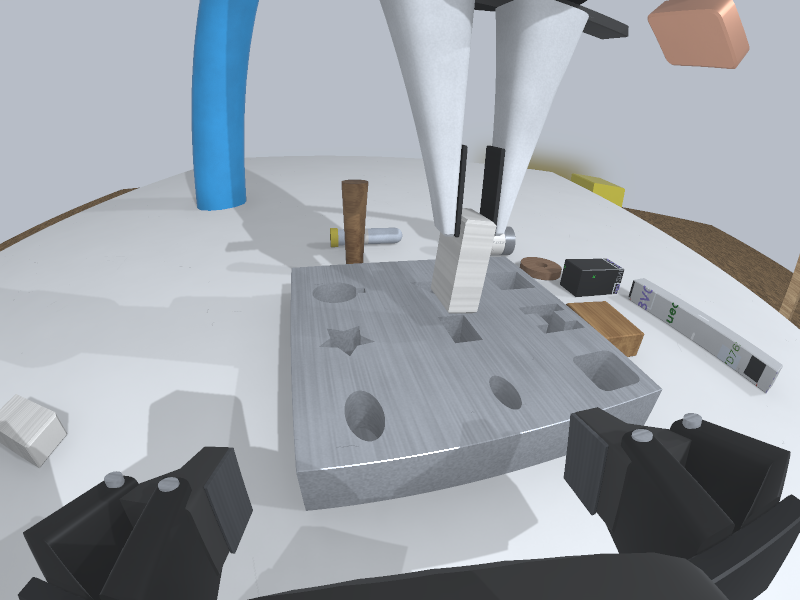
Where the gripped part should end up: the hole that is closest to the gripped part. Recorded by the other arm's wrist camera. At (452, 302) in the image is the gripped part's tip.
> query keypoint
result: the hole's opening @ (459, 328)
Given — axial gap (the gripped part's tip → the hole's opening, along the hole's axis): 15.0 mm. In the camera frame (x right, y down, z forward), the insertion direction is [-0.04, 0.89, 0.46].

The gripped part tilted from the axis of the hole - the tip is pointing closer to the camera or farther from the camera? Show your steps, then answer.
Tip at (452, 302)
30 mm back along its center line: (465, 237)
If it were straight, that would be at (459, 237)
The difference has a component of 0.8 px farther from the camera
At about 0.71 px/mm, that's 0.8 / 0.71 = 1.1 mm
Its upper end leans asin(1.1 / 30) = 2° that way, so its tip points closer to the camera
=> closer

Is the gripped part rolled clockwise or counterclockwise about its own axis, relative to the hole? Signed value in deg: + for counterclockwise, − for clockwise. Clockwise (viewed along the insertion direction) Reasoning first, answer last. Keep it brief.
Across its tip, its midline runs from (440, 302) to (463, 302)
Matched to the hole, that would run from (440, 302) to (463, 302)
So it's rolled about 0°
=> 0

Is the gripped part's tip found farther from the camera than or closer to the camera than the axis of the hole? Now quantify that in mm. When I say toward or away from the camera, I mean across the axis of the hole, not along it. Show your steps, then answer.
Tip at (452, 302), hole at (459, 328)
Gap along the axis ≈ 15.0 mm
Pushed straight in, it lands at (448, 330)
Its miss has a component of 4.1 px closer to the camera
Scale that way ≈ 1.1 px/mm
Offset = 4.1 / 1.1 = 3.7 mm
=> 3.7 mm closer

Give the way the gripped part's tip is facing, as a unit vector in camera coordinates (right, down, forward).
[-0.13, 0.89, 0.44]

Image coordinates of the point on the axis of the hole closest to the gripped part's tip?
(463, 299)
